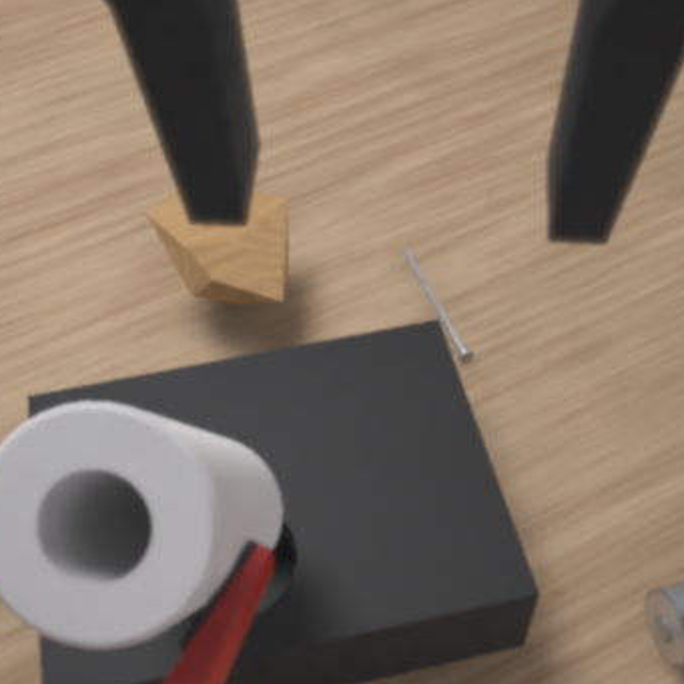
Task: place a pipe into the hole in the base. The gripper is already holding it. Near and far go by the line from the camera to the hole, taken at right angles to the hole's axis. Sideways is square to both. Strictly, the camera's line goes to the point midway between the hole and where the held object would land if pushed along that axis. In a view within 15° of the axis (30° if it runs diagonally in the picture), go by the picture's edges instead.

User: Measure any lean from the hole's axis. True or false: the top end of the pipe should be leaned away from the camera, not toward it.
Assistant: True
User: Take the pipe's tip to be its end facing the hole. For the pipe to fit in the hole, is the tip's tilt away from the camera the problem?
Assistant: Yes
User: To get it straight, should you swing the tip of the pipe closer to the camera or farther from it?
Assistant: closer
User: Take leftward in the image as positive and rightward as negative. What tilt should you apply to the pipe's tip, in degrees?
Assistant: 10.8°
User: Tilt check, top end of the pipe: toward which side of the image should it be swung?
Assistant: Right
